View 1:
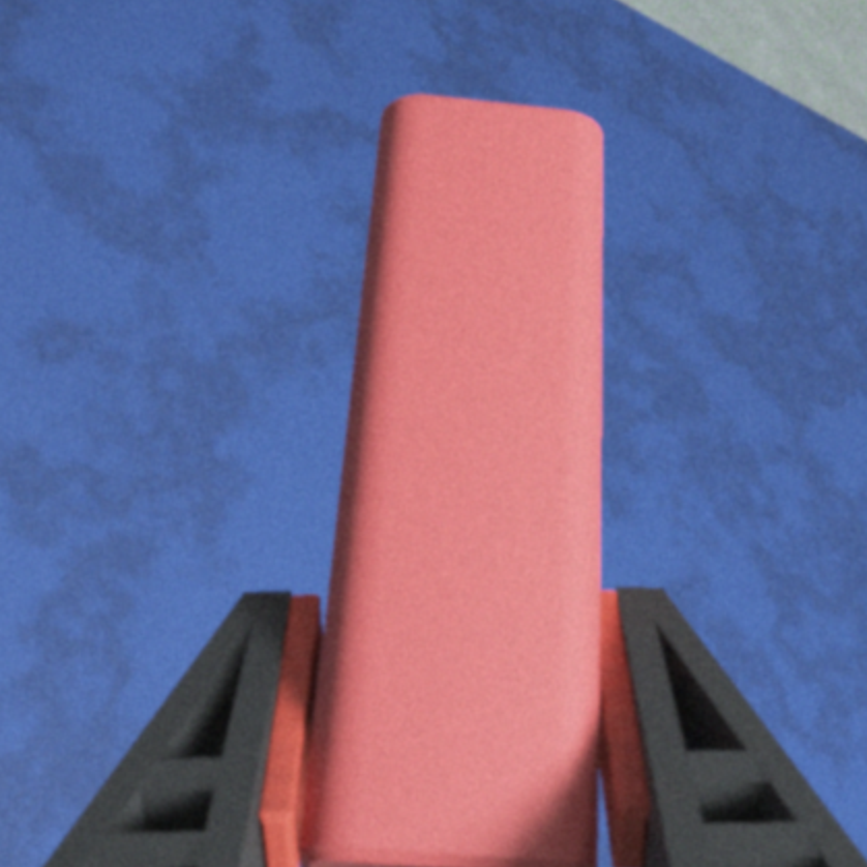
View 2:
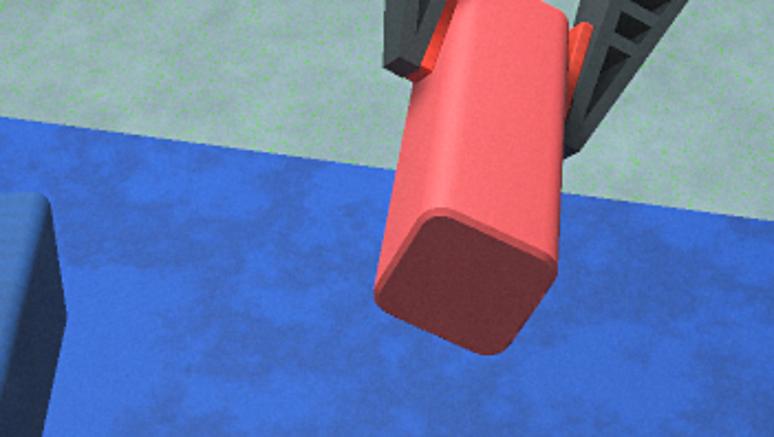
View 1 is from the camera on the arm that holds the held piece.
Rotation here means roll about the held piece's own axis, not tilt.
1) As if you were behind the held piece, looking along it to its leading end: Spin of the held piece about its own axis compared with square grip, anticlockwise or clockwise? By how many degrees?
Clockwise, 5°

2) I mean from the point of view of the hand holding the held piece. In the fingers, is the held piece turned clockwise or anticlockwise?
Clockwise

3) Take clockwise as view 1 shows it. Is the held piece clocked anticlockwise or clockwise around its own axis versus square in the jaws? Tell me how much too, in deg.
Clockwise, 5°
